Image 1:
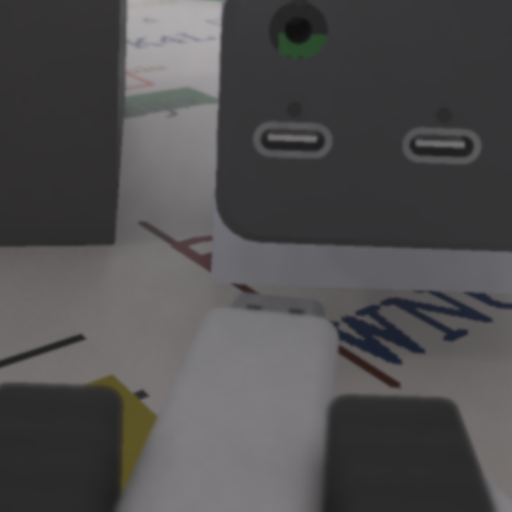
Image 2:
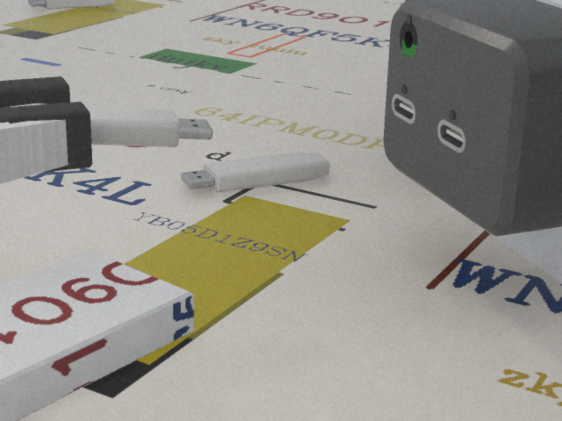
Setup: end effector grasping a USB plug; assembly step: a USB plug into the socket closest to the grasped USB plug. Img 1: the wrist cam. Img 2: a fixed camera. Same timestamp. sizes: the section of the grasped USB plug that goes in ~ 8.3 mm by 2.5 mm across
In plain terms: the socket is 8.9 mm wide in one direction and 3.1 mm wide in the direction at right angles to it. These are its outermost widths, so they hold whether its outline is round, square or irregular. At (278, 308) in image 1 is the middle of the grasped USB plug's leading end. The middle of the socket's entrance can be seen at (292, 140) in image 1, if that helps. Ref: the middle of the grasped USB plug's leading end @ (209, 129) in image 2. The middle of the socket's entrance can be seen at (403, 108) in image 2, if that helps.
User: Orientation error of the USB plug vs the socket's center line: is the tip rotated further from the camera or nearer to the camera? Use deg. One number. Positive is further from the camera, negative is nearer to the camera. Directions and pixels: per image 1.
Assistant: 6
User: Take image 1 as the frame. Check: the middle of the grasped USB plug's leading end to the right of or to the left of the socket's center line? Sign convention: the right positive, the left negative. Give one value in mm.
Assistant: -3.5
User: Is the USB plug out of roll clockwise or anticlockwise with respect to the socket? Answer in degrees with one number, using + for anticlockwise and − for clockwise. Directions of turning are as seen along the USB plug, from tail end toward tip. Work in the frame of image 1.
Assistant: 0
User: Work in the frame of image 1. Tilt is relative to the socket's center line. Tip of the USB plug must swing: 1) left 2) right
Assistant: 1
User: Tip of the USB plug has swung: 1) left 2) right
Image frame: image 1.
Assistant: 2
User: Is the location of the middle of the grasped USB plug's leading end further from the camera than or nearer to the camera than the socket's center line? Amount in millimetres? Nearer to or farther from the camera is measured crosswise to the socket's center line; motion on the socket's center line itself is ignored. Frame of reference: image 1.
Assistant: Further, 1.2 mm
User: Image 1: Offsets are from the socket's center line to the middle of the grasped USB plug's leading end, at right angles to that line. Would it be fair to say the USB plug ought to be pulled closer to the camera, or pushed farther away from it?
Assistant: pulled
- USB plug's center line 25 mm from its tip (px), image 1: (235, 469)
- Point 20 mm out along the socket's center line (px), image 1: (301, 194)
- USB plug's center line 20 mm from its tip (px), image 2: (111, 125)
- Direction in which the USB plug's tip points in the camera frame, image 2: [0.97, 0.02, 0.26]
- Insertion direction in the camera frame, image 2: [0.93, -0.12, 0.35]
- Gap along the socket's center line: 43.3 mm
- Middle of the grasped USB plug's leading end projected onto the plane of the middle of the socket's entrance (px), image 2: (396, 112)
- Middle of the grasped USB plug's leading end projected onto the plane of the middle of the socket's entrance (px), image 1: (268, 151)
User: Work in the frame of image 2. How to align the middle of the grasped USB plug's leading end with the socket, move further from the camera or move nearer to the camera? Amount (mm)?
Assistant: Nearer, 3.6 mm
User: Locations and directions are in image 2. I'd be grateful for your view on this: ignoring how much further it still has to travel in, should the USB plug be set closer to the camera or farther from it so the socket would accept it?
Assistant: closer
